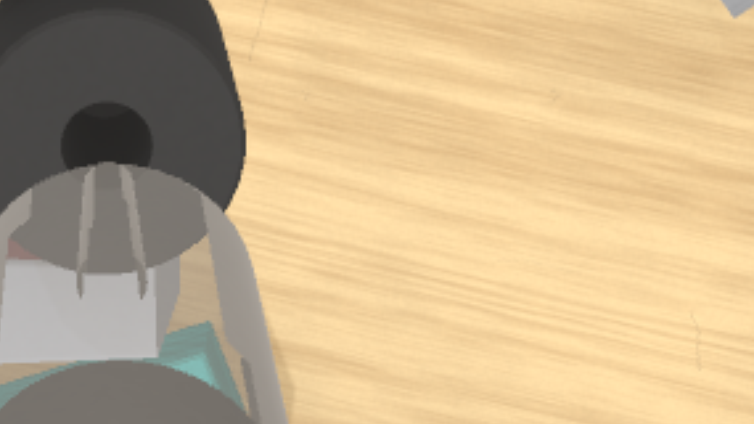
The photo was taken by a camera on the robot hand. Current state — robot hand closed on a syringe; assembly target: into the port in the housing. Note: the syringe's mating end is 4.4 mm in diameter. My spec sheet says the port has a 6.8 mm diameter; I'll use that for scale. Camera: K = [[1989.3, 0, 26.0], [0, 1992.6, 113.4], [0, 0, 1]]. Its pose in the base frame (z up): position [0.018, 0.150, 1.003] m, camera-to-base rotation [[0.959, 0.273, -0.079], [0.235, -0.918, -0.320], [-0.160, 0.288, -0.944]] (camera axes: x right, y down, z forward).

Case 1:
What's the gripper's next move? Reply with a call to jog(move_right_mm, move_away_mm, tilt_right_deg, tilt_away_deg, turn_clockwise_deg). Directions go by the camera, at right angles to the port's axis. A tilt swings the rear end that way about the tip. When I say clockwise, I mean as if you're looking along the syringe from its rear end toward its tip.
jog(0.0, -0.7, 0, 0, 0)
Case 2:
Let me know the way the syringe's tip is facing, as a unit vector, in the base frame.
[-0.13, -0.03, -0.99]
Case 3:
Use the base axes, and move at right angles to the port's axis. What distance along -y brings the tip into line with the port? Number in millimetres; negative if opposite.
-0.7
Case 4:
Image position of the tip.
(108, 185)
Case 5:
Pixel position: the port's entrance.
(106, 146)
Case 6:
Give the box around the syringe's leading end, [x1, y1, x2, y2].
[83, 161, 133, 208]
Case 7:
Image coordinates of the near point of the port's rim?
(105, 102)
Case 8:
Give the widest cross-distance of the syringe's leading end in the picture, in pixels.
50
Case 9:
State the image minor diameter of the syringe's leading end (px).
47
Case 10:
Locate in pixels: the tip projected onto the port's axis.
(107, 175)
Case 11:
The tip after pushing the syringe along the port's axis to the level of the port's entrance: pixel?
(107, 155)
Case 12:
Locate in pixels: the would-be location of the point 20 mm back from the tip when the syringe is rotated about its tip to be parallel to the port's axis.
(112, 292)
